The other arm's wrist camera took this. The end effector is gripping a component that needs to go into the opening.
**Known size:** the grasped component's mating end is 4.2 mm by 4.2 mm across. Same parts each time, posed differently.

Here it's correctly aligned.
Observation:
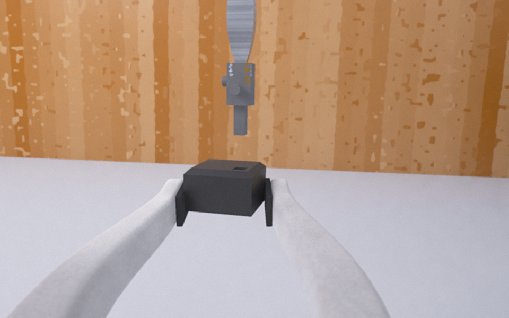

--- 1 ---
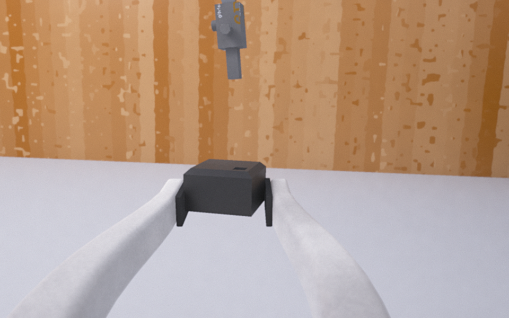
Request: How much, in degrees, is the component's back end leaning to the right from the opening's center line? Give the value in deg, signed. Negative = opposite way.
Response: -5
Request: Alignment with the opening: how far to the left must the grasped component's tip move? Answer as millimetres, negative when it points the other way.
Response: -2.2
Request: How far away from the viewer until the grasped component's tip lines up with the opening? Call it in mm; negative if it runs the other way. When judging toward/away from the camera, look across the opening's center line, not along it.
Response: 0.1
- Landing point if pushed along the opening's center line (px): (234, 168)
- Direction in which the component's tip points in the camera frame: [0.07, 0.99, 0.12]
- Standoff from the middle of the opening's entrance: 33.2 mm

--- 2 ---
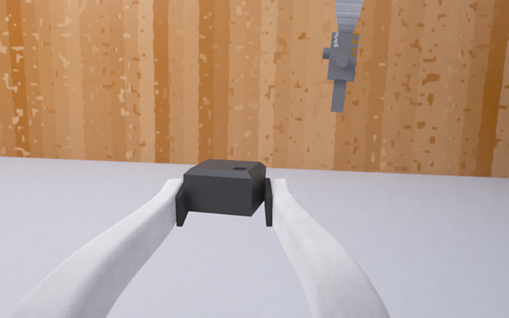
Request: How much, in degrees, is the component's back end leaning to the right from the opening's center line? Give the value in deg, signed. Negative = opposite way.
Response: 4
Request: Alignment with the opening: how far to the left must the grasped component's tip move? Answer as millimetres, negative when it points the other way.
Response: 34.1
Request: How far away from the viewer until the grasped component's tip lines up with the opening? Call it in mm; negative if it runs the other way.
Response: 7.8
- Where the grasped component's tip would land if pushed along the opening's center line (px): (333, 175)
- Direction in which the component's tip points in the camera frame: [-0.09, 0.99, 0.13]
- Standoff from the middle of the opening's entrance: 22.3 mm

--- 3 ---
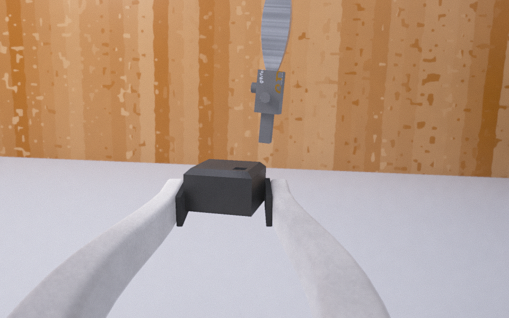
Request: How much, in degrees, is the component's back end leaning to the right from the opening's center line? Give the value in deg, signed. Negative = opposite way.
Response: 4
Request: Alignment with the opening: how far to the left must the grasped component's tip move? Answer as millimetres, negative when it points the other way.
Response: 9.1
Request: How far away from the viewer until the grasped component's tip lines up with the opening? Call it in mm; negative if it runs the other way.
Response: 1.9
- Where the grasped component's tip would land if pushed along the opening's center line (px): (264, 170)
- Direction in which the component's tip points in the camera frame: [-0.09, 0.98, 0.17]
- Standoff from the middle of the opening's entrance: 10.3 mm

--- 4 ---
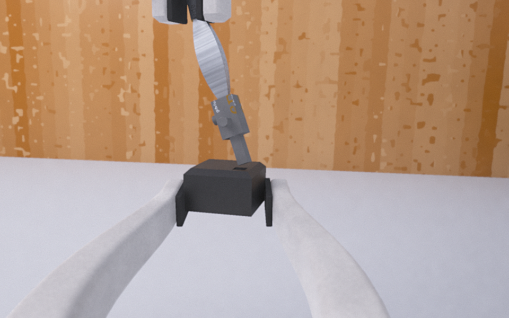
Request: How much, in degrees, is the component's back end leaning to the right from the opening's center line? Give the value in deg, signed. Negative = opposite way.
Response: -18
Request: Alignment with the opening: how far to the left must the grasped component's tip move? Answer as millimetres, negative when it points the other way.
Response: 1.9
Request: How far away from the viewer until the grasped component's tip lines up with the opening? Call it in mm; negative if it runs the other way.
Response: -0.7
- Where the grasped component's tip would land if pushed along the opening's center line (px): (245, 168)
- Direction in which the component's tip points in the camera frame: [0.30, 0.95, -0.06]
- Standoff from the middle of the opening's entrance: 1.9 mm

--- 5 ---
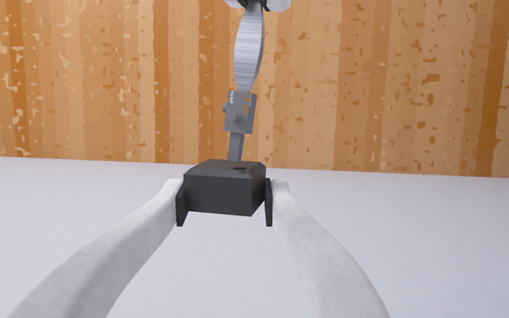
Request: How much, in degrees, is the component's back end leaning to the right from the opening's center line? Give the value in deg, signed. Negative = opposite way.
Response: 7
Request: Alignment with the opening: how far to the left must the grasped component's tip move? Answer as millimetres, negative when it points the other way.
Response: -2.4
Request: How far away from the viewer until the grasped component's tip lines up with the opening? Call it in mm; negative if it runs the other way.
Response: -2.1
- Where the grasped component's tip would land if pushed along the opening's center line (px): (233, 167)
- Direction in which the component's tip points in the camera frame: [-0.14, 0.99, 0.10]
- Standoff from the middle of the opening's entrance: 2.6 mm

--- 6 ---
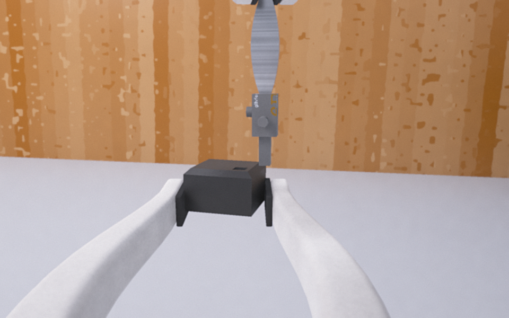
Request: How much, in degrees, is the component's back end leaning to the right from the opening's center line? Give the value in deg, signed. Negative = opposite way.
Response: -1
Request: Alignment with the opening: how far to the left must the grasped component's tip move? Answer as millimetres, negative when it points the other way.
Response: 9.3
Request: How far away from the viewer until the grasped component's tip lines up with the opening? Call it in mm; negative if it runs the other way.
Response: 2.5
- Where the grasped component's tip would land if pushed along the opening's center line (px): (264, 170)
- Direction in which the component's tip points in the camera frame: [0.00, 0.98, 0.17]
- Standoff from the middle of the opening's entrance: 2.1 mm

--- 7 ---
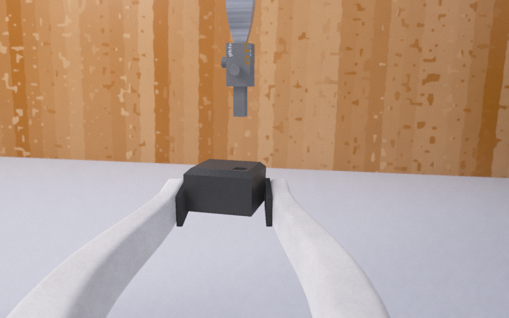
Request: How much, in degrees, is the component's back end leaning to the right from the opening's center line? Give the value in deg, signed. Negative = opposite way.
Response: 0
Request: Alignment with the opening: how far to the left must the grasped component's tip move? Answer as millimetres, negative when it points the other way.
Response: -0.1
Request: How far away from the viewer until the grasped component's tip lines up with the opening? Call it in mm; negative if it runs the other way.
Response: -0.2
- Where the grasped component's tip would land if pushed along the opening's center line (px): (239, 168)
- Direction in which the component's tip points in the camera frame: [-0.01, 0.99, 0.17]
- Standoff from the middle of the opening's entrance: 19.6 mm
